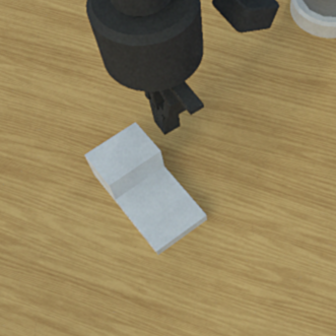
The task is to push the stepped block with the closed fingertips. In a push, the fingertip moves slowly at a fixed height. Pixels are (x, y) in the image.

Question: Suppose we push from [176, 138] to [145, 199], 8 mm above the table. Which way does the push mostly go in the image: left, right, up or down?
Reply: down

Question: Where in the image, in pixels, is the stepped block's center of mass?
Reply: [136, 177]

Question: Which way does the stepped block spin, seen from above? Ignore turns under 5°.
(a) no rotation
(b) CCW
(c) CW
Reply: c
